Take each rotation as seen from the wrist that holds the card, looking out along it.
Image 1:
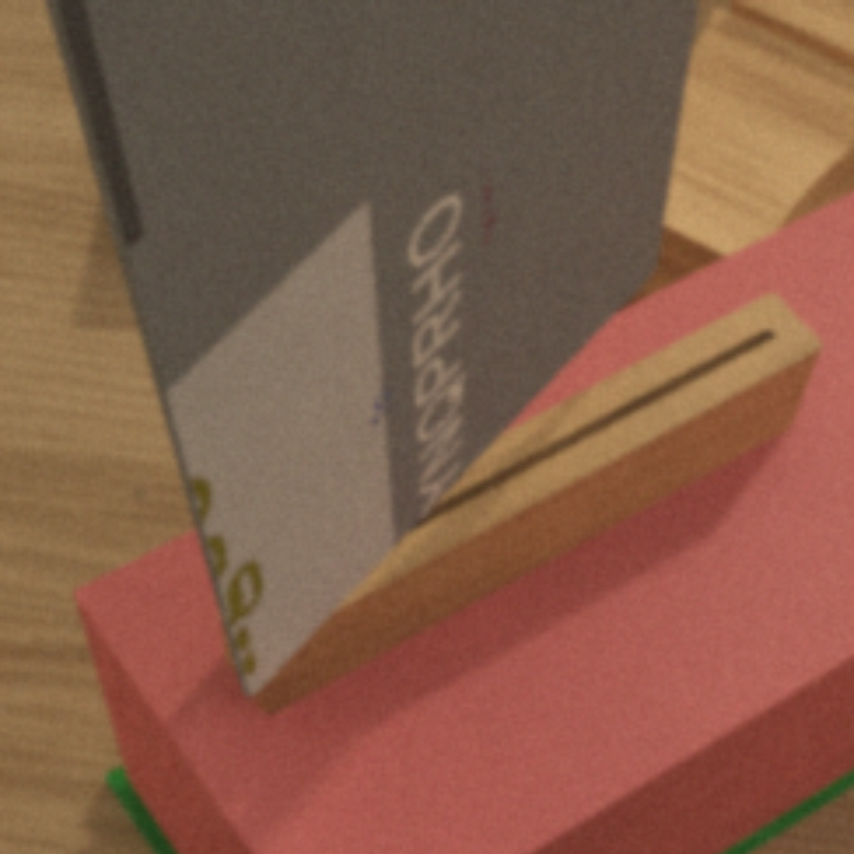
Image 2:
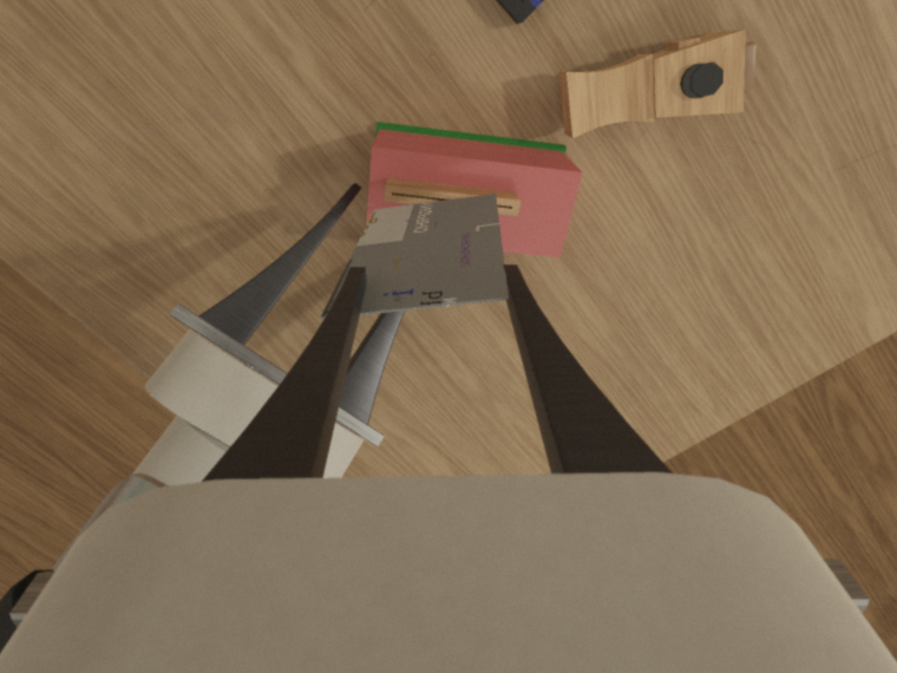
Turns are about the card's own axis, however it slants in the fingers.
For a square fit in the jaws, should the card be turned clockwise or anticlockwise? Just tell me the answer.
clockwise
